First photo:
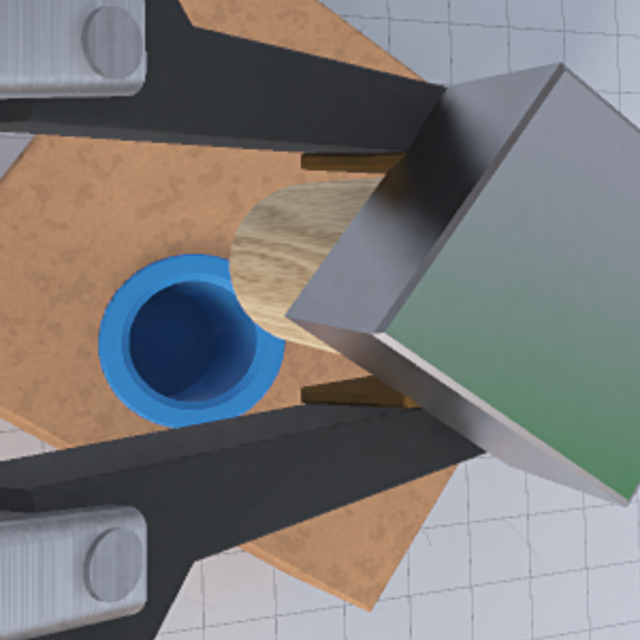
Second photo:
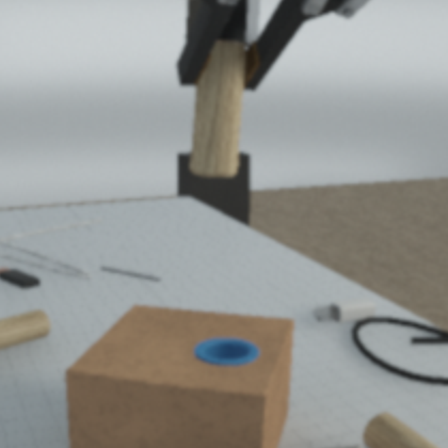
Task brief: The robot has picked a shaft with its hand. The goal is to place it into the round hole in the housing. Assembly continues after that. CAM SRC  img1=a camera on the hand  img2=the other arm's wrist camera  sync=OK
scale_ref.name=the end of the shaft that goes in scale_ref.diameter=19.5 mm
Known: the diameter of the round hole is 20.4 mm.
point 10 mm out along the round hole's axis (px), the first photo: (208,340)
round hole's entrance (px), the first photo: (195,341)
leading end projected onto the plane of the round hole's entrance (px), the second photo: (210,354)
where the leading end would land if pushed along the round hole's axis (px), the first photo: (178,289)
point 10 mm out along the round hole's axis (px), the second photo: (227,328)
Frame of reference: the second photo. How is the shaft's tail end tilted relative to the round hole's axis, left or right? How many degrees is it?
4° right
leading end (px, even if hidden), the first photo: (310,262)
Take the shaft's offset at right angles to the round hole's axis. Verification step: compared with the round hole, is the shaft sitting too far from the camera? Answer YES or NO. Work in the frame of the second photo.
NO
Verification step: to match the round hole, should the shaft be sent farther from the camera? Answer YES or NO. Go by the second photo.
YES
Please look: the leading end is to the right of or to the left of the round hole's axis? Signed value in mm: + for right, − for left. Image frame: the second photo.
-7
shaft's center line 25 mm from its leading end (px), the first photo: (376,268)
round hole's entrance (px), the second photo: (226,349)
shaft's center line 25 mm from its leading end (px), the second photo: (217,114)
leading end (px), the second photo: (213,174)
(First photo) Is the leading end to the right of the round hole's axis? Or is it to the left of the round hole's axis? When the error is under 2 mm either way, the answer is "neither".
left
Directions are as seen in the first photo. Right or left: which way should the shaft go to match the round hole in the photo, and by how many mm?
Right, 3 mm
